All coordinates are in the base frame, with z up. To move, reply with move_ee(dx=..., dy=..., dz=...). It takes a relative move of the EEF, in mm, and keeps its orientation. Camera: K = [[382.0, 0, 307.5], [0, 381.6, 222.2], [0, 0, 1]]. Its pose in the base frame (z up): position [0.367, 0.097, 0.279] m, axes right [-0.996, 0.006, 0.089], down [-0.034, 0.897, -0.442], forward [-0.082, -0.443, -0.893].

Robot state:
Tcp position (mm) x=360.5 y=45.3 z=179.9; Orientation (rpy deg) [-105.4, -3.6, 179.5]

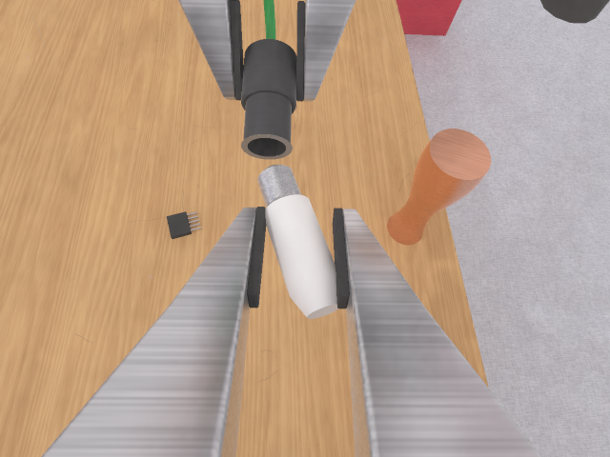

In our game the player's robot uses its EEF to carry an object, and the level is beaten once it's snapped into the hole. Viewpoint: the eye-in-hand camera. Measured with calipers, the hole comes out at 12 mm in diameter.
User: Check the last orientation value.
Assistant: [-105.4, -3.6, 179.5]

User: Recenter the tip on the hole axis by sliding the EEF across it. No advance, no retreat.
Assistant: move_ee(dx=2.3, dy=0.4, dz=2.9)

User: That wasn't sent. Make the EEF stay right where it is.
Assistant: move_ee(dx=0.0, dy=0.0, dz=0.0)
